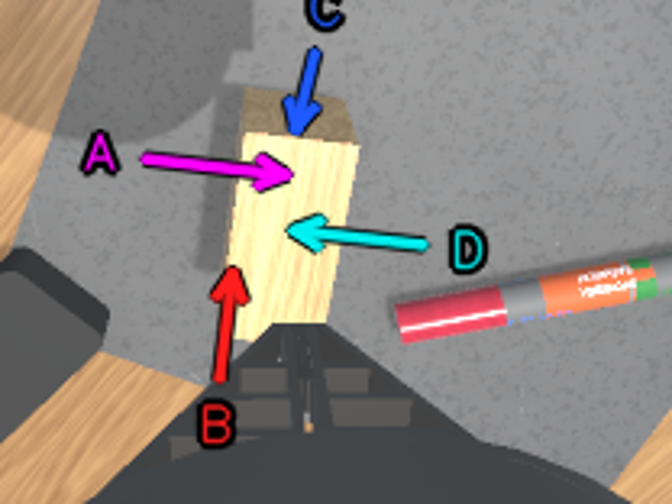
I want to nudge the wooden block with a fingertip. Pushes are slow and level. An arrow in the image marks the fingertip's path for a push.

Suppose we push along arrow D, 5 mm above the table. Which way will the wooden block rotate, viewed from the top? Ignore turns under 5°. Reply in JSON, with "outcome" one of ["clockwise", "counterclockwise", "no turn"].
{"outcome": "clockwise"}
